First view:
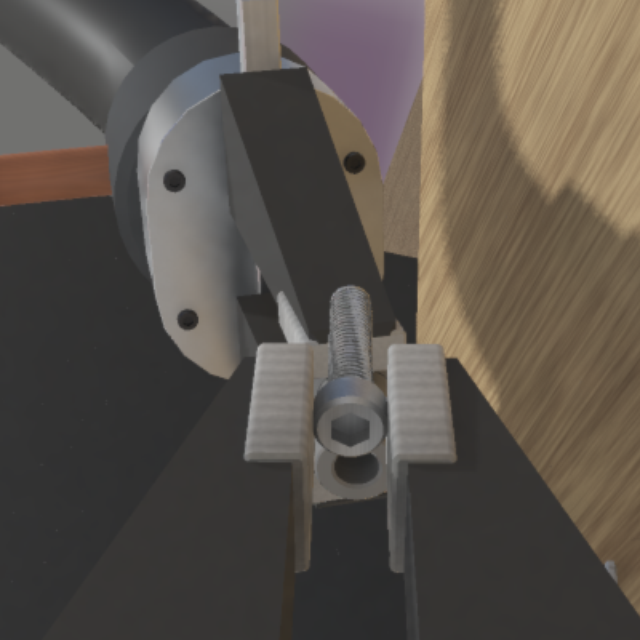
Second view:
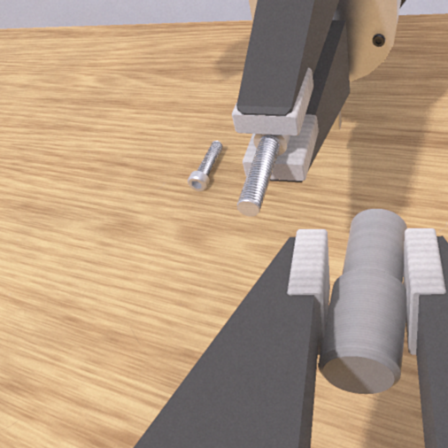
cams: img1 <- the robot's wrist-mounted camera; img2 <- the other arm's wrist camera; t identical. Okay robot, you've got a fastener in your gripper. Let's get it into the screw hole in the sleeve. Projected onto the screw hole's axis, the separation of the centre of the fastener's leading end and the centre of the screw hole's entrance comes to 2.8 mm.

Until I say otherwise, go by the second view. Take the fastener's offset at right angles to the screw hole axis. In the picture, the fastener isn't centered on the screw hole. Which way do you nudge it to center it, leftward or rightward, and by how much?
Rightward, 32 mm

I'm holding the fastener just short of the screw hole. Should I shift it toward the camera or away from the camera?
I should shift it toward the camera.
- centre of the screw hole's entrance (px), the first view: (356, 468)
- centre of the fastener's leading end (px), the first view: (350, 302)
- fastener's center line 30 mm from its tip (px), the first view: (350, 429)
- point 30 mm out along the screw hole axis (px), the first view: (357, 605)
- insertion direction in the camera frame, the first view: [0.02, -0.55, 0.83]
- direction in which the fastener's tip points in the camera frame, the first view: [0.02, -0.55, 0.83]
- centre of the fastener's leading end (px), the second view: (248, 208)
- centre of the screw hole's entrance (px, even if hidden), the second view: (379, 227)
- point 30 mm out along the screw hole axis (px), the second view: (390, 147)
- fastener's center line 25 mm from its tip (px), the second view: (269, 144)
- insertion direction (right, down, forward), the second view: [-0.12, 0.73, -0.67]
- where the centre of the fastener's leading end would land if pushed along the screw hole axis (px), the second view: (245, 216)
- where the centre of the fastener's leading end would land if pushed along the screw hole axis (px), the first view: (350, 292)
